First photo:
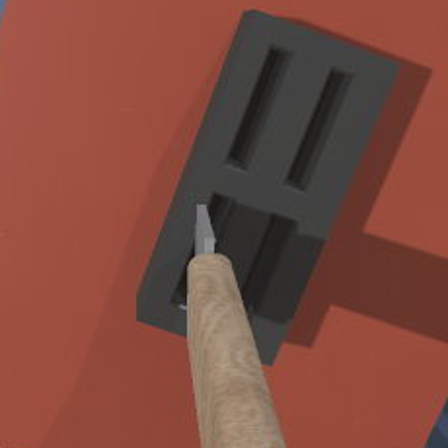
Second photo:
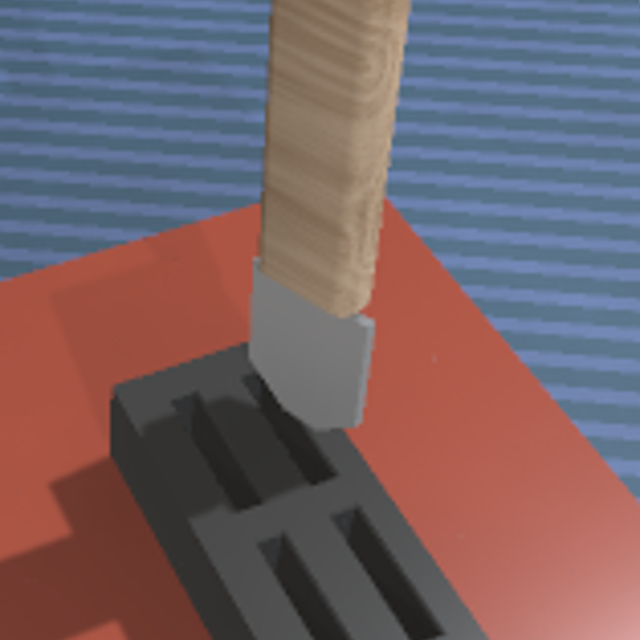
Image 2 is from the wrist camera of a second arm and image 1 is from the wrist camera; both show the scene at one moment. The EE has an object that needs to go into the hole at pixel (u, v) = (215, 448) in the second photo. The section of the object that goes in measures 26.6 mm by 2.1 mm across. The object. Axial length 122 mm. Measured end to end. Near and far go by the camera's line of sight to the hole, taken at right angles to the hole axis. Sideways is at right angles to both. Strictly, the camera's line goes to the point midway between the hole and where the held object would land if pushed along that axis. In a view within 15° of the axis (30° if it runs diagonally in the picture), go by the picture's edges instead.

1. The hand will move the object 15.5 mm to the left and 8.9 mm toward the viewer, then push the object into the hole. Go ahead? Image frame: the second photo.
No. Tilt the object's tail end 4° to the right and 3° toward the viewer, pivoting on its tip. Roll it 20° clockwise, as seen from its tail end. Then make that move, and slide it straight in.
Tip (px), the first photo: (197, 247)
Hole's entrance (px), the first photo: (260, 272)
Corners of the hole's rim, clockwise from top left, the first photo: (273, 214), (293, 221), (249, 329), (229, 322)
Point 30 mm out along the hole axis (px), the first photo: (280, 309)
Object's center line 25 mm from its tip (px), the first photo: (205, 284)
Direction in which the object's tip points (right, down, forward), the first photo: [0.00, -0.33, 0.94]
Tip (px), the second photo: (301, 418)
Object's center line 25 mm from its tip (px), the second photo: (309, 323)
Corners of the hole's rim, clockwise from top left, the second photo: (169, 398), (194, 390), (263, 501), (237, 510)
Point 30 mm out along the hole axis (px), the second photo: (227, 343)
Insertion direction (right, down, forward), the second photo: [0.02, 0.58, 0.81]
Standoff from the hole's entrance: 2.3 mm
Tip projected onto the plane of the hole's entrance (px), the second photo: (299, 425)
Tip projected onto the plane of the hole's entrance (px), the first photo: (197, 244)
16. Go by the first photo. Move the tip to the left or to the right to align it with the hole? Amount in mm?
12.1 mm right
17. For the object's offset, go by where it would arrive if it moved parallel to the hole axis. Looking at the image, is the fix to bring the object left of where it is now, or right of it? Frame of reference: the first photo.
The fix is to bring it right.
